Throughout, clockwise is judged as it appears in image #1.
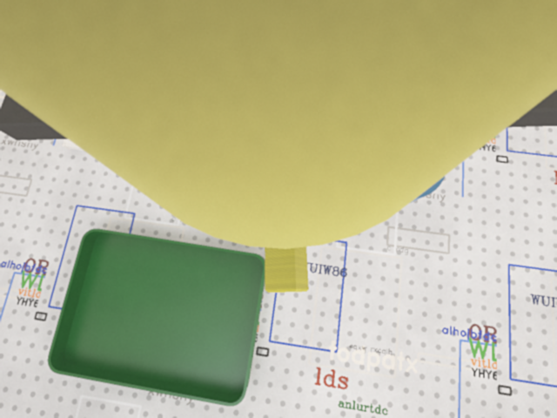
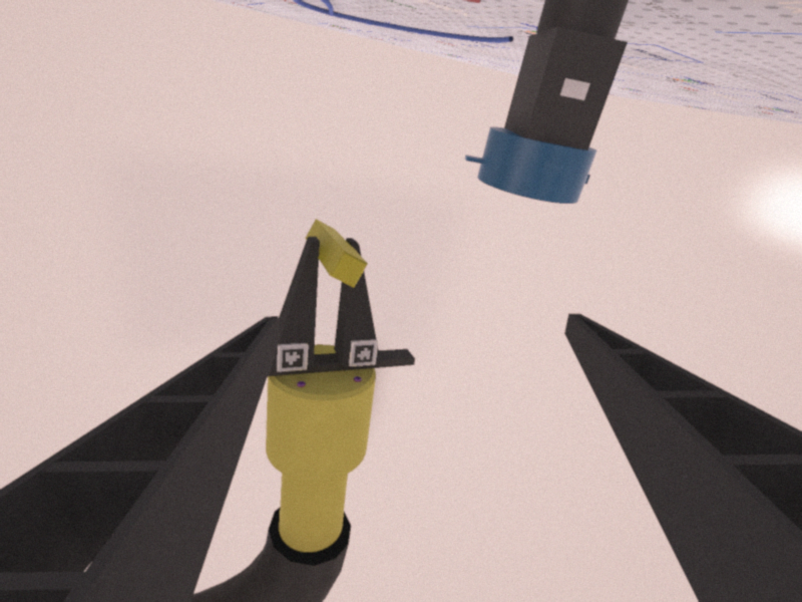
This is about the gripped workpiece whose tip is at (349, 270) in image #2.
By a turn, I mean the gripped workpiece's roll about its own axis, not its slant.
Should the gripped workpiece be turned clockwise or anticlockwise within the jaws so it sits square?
Clockwise
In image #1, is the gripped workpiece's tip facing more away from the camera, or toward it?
Away
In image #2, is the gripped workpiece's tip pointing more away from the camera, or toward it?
Toward
